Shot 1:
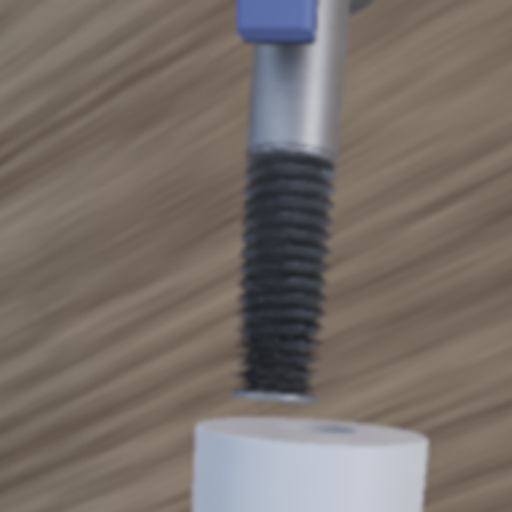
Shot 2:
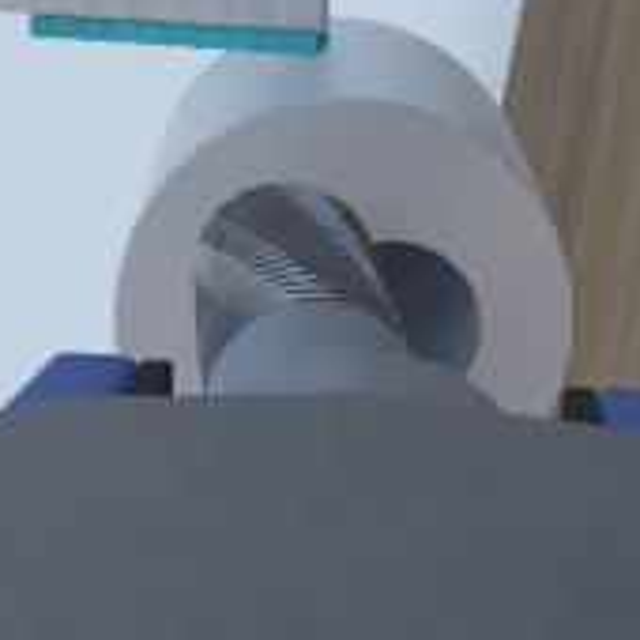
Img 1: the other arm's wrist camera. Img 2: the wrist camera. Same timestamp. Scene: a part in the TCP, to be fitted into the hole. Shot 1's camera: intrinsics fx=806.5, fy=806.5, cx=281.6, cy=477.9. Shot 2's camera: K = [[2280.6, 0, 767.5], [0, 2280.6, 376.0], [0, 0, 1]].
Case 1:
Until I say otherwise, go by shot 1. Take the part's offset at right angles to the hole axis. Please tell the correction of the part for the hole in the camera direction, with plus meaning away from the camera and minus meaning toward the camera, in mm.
+9.2 mm
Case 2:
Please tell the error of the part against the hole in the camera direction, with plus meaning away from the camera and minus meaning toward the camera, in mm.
-9.2 mm
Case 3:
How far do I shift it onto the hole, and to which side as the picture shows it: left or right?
7.4 mm to the right
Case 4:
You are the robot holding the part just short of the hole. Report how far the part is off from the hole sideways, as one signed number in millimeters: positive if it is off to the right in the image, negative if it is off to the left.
-7.4 mm
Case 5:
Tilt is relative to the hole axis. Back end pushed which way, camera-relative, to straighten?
Toward the camera.
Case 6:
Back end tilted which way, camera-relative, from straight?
Away from the camera.
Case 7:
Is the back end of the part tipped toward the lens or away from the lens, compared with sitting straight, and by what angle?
Away from the lens, 4°
